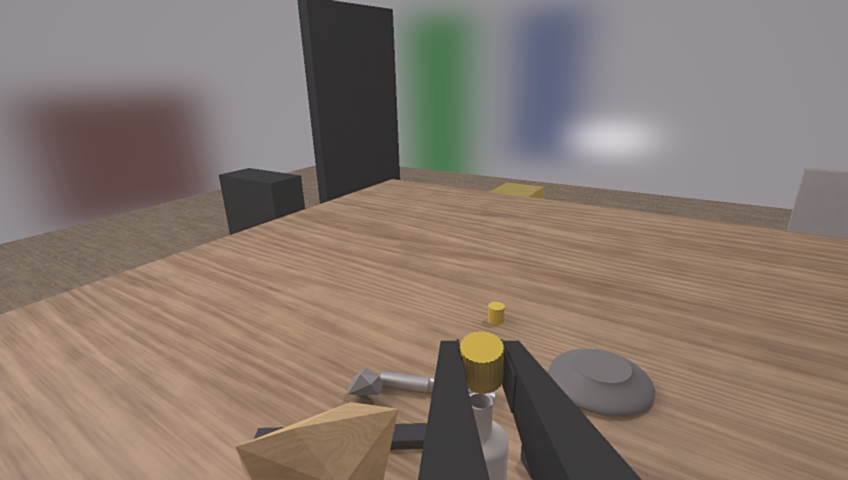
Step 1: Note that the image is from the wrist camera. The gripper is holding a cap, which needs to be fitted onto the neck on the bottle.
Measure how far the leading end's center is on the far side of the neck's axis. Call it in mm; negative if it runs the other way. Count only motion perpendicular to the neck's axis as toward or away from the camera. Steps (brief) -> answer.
Leading end at [482, 377], neck at [479, 400]
Gap along the axis ≈ 14.9 mm
Pushed straight on, it lands at [481, 405]
Its miss has a component of 4.6 px to the near side
Scale that way ≈ 1.59 px/mm
Offset = 4.6 / 1.59 = 2.9 mm
=> -2.9
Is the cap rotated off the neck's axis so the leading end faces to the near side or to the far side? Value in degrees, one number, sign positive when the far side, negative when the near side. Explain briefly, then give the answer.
If it were straight, the cap would be seen about 52° from end-on
It's seen about 41° from end-on
Its tail end leans 52 - 41 = 11° to the near side, so its leading end points to the far side
=> 11
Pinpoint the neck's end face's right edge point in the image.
[493, 401]
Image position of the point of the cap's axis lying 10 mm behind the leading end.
[482, 360]
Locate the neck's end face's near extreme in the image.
[479, 410]
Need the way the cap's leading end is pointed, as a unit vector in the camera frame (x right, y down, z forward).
[0.10, 0.85, 0.51]
